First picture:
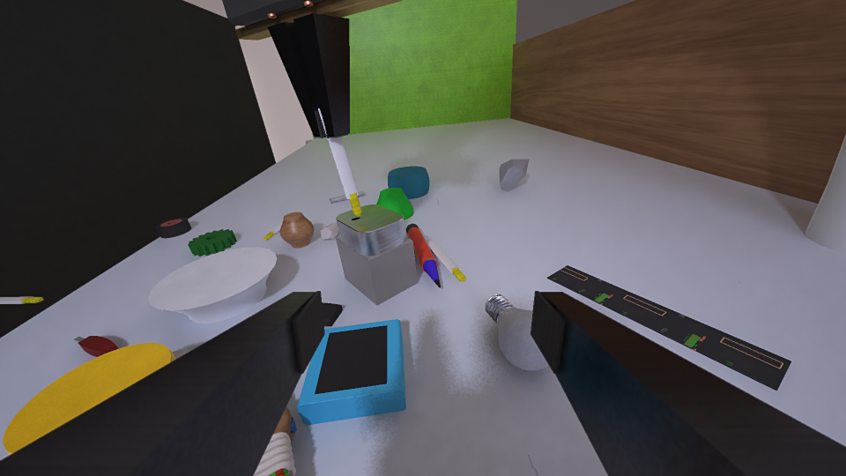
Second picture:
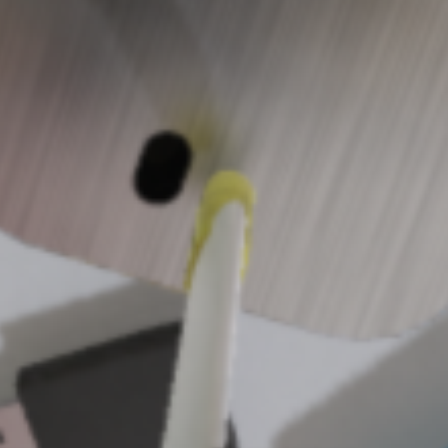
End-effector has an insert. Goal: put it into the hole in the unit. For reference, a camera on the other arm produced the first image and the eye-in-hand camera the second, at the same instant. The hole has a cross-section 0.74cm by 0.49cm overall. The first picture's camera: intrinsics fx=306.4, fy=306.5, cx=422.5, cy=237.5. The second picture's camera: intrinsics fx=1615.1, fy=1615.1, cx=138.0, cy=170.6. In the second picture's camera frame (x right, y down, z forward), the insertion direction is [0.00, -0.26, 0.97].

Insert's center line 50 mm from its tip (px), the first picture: x=339, y=153

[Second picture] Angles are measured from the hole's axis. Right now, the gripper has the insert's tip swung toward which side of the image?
Right
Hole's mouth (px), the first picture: x=355, y=218
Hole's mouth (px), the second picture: x=162, y=168
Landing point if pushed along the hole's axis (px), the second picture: x=223, y=183
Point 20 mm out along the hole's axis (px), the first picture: x=351, y=195
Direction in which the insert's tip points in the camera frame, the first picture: [0.19, 0.88, 0.43]

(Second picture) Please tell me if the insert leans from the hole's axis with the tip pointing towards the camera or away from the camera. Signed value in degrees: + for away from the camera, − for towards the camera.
-2.3

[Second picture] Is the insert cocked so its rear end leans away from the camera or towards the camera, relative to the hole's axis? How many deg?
Away, 2.3 deg
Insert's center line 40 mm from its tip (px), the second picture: x=201, y=379
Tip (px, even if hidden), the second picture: x=226, y=195
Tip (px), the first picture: x=358, y=215

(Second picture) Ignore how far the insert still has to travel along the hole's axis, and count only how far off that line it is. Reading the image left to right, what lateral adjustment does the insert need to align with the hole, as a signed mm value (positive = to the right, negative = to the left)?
-6 mm

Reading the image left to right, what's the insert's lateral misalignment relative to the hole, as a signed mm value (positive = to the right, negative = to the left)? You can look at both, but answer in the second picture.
+6 mm

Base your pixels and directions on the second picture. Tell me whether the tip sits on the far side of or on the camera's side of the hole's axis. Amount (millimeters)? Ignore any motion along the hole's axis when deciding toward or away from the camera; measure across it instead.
Far side, 2 mm

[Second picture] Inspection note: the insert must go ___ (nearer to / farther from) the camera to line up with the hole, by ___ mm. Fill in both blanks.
Nearer to, 2 mm

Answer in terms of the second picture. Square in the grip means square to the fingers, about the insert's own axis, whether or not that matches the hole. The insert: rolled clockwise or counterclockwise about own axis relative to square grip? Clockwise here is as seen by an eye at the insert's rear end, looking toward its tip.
Clockwise
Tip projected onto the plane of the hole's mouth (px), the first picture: x=359, y=220

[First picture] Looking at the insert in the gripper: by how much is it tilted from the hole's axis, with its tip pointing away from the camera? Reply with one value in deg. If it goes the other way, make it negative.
-2.0

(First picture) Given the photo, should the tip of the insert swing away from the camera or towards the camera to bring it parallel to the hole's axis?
Away
